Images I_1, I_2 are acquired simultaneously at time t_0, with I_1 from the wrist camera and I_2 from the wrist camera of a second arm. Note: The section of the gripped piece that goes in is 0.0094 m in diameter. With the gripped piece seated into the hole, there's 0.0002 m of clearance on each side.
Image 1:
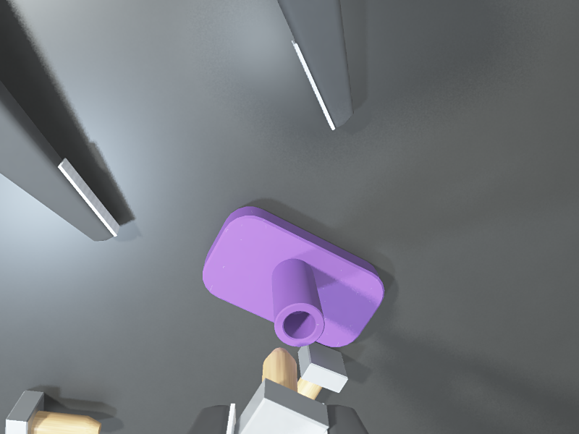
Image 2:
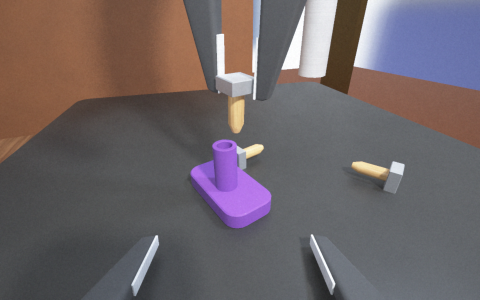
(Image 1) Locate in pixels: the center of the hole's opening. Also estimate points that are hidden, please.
[299, 325]
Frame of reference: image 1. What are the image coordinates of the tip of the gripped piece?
[280, 354]
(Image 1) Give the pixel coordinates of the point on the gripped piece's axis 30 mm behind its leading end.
[279, 430]
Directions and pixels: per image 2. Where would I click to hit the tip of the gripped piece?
[235, 131]
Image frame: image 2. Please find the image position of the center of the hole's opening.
[224, 144]
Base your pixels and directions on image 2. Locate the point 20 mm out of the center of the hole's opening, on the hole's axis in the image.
[222, 114]
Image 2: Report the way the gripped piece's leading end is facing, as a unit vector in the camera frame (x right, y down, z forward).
[-0.02, 0.85, 0.52]
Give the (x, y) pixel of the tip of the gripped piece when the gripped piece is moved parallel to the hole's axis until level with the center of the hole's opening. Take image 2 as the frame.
[236, 144]
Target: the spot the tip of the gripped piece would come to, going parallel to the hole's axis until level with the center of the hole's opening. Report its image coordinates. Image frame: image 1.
[278, 337]
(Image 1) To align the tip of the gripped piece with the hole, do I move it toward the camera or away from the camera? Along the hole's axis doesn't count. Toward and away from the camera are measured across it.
toward
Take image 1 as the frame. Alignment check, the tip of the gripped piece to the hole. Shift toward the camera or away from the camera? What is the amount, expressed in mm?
toward, 3.2 mm
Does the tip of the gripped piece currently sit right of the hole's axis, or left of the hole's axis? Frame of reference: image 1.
left
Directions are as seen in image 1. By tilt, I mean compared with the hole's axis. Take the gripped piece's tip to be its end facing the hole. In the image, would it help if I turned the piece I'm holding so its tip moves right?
No
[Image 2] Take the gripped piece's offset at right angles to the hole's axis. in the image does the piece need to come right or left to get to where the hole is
left
